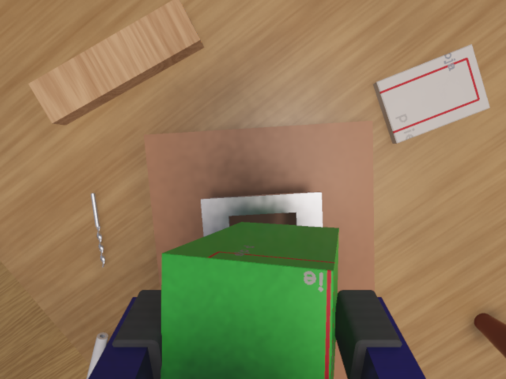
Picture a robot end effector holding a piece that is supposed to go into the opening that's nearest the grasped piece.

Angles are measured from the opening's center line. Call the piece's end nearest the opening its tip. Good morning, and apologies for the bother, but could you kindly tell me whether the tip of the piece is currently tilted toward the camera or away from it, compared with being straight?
Away
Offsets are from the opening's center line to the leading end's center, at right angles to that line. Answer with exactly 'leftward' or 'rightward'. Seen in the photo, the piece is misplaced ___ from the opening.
rightward
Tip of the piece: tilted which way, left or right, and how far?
15.0° to the right
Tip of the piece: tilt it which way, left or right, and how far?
15.0° to the left
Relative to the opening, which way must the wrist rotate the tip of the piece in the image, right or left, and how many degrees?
Left, 15.0 degrees
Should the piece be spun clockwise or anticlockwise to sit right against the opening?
anticlockwise
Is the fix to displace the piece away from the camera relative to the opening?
Yes
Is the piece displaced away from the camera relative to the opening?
No
